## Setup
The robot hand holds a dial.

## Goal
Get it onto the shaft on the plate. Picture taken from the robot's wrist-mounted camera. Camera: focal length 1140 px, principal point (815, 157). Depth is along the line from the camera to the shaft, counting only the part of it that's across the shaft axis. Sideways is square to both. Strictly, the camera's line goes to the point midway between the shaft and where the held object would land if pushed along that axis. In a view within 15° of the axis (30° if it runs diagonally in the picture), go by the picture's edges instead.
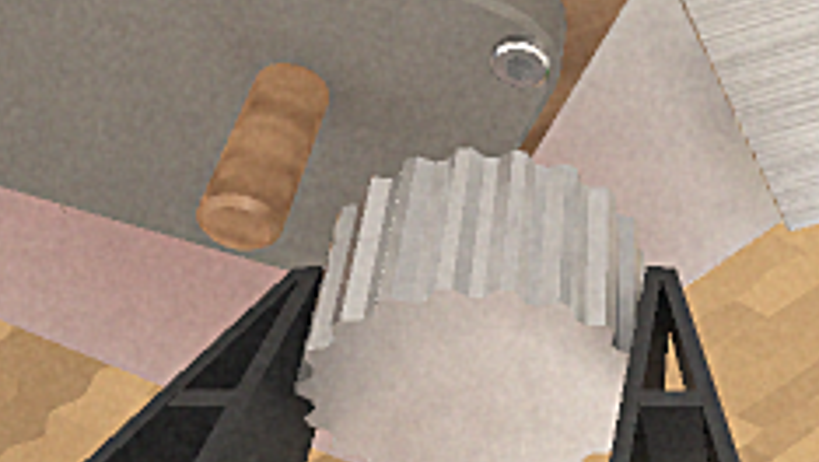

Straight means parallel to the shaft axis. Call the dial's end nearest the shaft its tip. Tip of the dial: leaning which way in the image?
Left
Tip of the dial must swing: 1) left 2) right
2
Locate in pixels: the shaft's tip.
(237, 228)
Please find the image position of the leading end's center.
(492, 258)
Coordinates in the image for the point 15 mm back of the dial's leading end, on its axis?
(480, 374)
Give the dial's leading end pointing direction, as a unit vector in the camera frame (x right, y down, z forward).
[-0.13, -0.68, 0.72]
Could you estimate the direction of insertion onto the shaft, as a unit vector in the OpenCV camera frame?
[-0.08, -0.68, 0.73]
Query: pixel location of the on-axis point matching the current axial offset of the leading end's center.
(234, 235)
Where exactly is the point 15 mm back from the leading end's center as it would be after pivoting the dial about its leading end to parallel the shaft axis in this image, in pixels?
(471, 374)
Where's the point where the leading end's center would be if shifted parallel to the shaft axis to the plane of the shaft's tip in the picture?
(493, 251)
